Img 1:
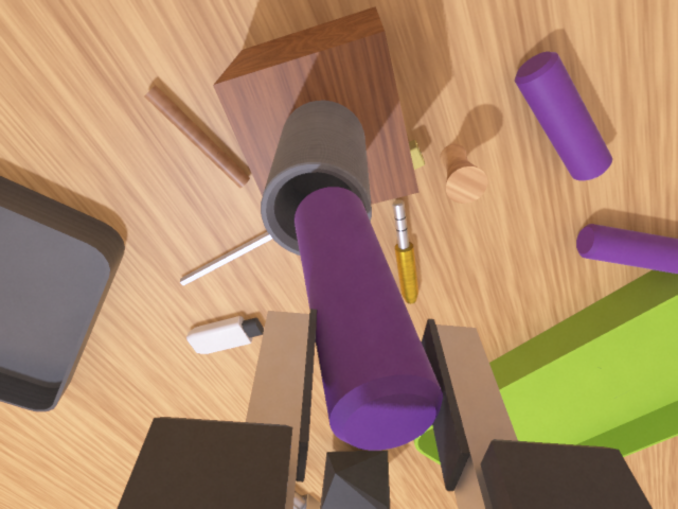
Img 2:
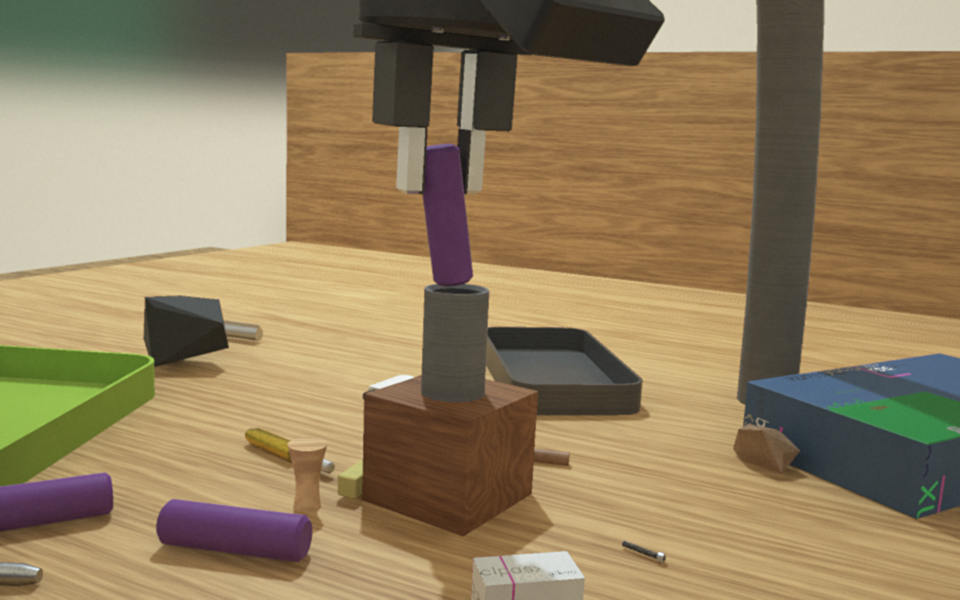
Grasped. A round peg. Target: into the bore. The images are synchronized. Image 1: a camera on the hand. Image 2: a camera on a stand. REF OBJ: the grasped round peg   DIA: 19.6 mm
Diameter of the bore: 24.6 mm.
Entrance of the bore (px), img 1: (316, 214)
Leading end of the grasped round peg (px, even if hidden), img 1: (329, 215)
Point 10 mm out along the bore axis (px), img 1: (314, 233)
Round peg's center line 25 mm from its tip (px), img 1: (345, 271)
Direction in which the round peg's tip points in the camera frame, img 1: [-0.17, -0.59, 0.79]
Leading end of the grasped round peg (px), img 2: (453, 281)
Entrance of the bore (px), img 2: (456, 288)
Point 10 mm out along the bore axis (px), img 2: (457, 268)
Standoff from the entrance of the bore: 4.0 mm
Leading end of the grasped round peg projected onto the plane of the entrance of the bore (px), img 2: (453, 290)
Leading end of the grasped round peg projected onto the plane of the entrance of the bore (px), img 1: (329, 207)
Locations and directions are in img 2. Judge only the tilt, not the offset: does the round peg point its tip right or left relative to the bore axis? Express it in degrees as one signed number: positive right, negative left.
9
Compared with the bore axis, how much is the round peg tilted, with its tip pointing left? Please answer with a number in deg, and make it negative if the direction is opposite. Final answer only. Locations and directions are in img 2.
-9
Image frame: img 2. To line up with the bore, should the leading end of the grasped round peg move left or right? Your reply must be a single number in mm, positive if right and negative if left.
1.7
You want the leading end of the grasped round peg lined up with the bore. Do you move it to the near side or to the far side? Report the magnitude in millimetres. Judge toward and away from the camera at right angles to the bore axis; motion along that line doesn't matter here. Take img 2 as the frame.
4.2 mm to the far side
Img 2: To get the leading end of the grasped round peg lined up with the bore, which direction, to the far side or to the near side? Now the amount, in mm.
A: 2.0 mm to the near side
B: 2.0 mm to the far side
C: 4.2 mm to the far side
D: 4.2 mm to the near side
C
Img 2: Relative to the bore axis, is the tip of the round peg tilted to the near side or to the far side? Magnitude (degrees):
6 deg to the far side
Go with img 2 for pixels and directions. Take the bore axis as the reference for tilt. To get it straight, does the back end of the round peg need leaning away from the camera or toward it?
Away from the camera
